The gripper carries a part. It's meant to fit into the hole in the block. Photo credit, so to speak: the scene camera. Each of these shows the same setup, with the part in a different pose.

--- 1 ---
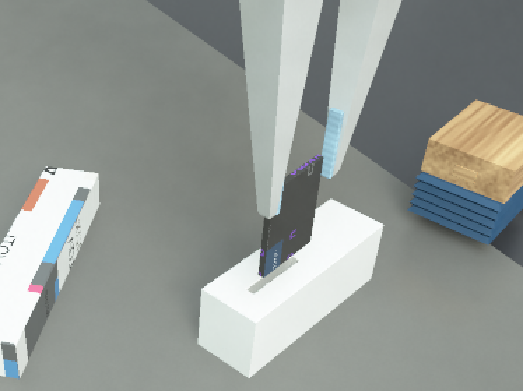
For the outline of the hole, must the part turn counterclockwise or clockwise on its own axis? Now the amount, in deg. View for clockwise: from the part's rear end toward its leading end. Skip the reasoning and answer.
clockwise, 1.1°
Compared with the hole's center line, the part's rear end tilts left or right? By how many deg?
left, 0.7°
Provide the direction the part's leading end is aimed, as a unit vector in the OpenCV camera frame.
[0.02, 0.76, 0.65]

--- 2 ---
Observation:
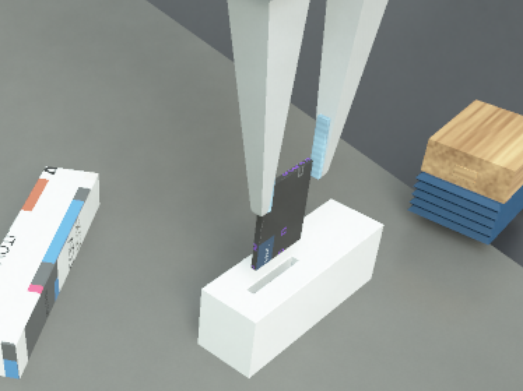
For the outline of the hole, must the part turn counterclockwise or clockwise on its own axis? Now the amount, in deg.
0.0°
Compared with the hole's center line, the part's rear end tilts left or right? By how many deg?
0.0°
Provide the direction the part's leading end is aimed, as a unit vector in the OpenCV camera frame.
[0.01, 0.77, 0.64]

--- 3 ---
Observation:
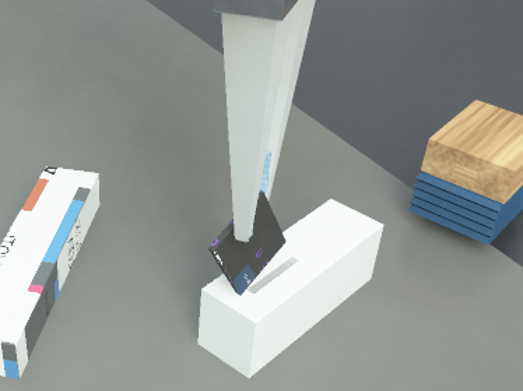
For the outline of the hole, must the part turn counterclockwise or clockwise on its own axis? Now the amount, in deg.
counterclockwise, 2.9°
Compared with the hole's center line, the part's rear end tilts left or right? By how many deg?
left, 16.6°
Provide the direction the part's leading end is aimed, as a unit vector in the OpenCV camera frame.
[0.37, 0.45, 0.81]

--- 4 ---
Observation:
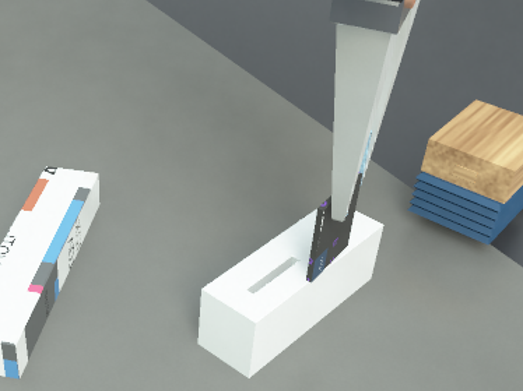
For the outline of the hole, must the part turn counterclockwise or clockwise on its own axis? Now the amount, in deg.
clockwise, 4.8°
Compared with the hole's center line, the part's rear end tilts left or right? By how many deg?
left, 0.3°
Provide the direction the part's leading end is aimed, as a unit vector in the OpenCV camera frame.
[0.03, 0.73, 0.69]
